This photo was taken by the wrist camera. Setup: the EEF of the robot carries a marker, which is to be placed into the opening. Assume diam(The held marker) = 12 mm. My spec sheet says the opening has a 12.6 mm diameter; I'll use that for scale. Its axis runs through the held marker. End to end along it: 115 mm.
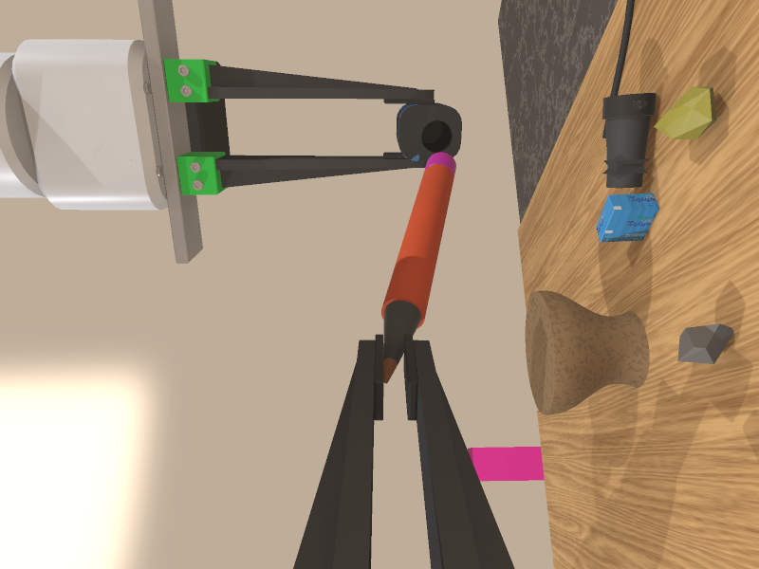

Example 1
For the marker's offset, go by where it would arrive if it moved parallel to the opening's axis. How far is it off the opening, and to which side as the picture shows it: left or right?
1.6 mm to the right

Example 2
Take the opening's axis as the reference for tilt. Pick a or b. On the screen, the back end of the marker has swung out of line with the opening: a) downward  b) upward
a

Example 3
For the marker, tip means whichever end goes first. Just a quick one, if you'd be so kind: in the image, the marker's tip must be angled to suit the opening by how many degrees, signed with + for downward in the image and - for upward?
+18°

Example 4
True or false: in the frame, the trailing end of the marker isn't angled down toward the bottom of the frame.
False

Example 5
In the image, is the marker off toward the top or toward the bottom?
Bottom

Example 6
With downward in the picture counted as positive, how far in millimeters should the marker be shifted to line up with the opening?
-10.4 mm

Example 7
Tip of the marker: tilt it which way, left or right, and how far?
12° to the left

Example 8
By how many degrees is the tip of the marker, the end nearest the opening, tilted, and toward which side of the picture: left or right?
12° to the right
